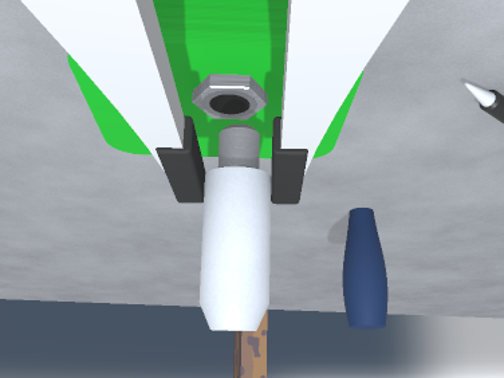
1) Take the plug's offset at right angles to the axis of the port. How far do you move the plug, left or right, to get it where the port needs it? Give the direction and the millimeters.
3.1 mm left
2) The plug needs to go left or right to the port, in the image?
Left
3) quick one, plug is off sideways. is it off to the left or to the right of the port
to the right
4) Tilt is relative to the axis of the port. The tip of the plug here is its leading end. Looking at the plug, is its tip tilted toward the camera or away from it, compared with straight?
toward
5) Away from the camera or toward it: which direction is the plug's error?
Toward the camera.
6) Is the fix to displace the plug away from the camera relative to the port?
Yes
